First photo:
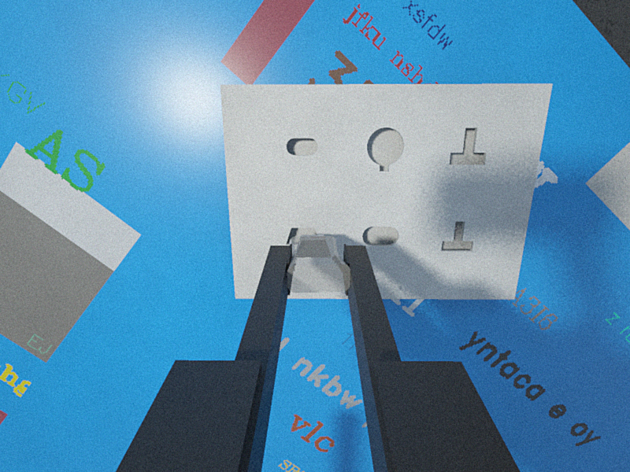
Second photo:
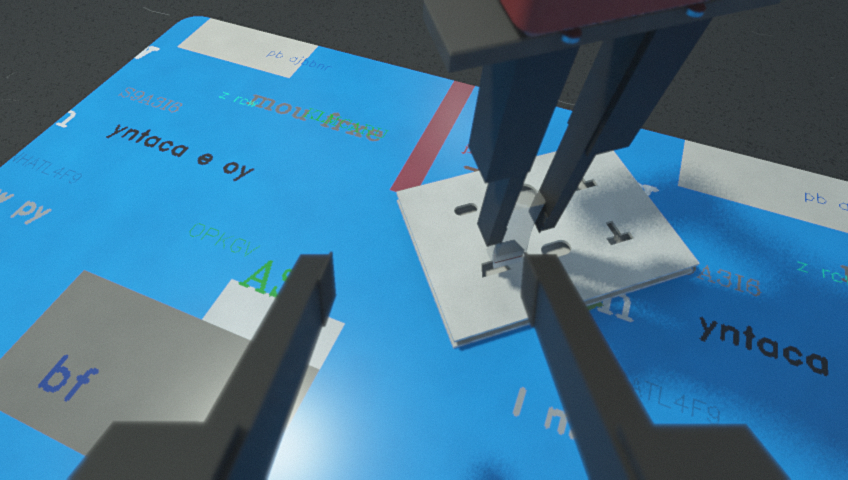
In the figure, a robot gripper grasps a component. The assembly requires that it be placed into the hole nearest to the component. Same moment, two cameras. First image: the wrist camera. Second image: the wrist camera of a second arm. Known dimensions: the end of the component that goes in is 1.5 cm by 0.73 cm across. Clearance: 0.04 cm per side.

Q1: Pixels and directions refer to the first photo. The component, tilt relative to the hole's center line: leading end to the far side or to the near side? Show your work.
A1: If it were straight, the component would be seen about 17° from end-on
It's seen about 15° from end-on
Its back end leans 17 - 15 = 2° to the near side, so its leading end points to the far side
So: Far side
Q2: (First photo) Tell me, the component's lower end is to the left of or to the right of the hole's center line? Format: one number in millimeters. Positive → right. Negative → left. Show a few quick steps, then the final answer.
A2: Leading end at (312, 242), hole at (303, 236)
Gap along the axis ≈ 6.4 mm
Pushed straight in, it lands at (312, 238)
Its miss has a component of 9.7 px right
Scale that way ≈ 2.16 px/mm
Offset = 9.7 / 2.16 = 4.5 mm
So: 4.5
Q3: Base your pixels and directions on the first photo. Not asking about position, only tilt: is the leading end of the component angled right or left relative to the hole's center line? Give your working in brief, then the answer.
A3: Leading end at (312, 242)
30 mm back along its center line: (316, 263)
If it were straight, that would be at (310, 266)
The difference has a component of 5.1 px right
At about 2.79 px/mm, that's 5.1 / 2.79 = 1.8 mm
Its back end leans asin(1.8 / 30) = 3° that way, so its leading end points left
So: Left
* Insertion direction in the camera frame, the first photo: [0.01, -0.27, 0.96]
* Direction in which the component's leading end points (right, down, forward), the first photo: [-0.06, -0.24, 0.97]
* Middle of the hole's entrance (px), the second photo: (493, 267)
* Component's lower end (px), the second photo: (503, 259)
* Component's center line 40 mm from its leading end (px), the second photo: (519, 207)
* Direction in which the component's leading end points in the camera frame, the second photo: [-0.05, 0.61, 0.79]
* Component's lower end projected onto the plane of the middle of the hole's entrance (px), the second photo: (502, 266)
